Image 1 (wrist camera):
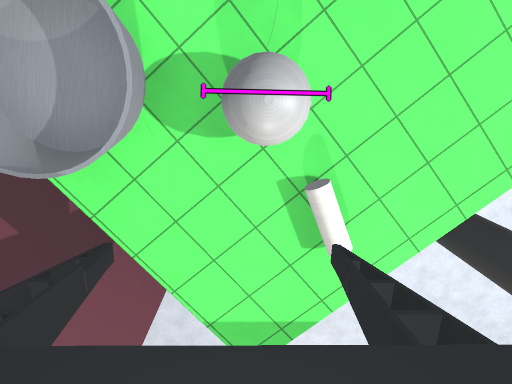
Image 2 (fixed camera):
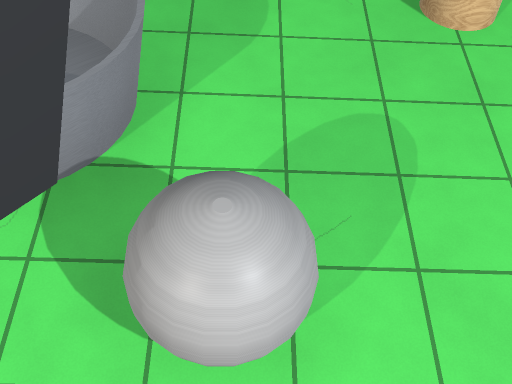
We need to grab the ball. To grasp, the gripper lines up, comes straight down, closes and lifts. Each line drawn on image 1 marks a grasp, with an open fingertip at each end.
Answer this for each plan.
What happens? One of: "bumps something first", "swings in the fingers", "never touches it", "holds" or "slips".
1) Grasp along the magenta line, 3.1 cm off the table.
holds
